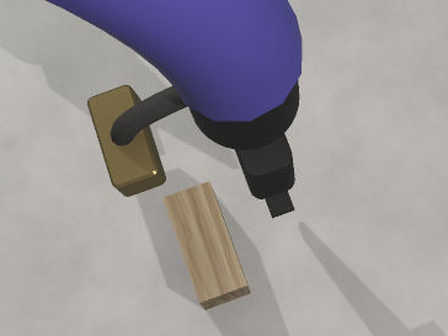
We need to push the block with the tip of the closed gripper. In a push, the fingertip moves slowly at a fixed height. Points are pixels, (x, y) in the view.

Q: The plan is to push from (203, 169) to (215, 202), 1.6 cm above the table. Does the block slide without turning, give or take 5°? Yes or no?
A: No
